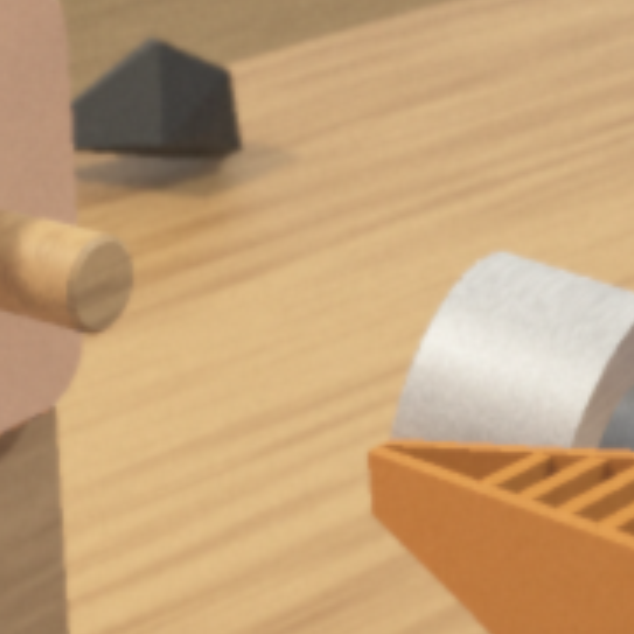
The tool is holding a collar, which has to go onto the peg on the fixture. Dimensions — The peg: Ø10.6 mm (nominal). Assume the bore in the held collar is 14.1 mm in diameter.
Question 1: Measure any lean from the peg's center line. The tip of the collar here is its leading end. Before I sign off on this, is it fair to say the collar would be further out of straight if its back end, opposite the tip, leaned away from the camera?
Yes
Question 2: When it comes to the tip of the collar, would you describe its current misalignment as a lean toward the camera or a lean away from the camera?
Toward
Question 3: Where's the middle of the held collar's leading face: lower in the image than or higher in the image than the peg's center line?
Lower
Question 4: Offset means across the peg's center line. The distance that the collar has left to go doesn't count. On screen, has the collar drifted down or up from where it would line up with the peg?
Down
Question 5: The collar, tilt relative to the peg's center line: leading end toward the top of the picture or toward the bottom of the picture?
Up
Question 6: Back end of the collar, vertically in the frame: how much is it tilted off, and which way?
4°, down
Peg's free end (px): (104, 285)
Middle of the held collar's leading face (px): (457, 400)
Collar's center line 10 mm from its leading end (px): (557, 435)
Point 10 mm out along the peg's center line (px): (179, 304)
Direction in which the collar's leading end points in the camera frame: [-0.82, -0.28, 0.50]
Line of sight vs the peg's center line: 51 degrees
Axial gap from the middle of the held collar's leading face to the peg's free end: 44.7 mm
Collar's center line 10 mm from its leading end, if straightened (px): (552, 425)
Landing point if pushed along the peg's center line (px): (92, 305)
